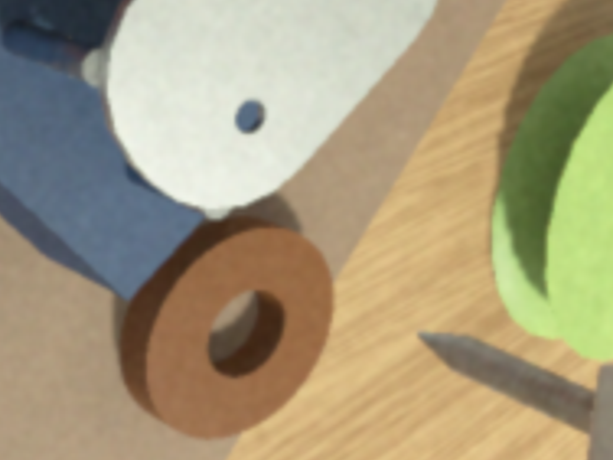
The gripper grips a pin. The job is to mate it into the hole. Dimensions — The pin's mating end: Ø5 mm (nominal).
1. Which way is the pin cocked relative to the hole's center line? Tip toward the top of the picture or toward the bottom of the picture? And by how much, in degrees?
0 degrees
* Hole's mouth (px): (250, 116)
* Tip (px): (418, 333)
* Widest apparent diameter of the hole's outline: 37 px
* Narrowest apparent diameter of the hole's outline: 30 px
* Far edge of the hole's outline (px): (263, 123)
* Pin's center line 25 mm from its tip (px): (572, 404)
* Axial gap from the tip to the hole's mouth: 41.9 mm
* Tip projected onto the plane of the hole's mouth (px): (210, 238)
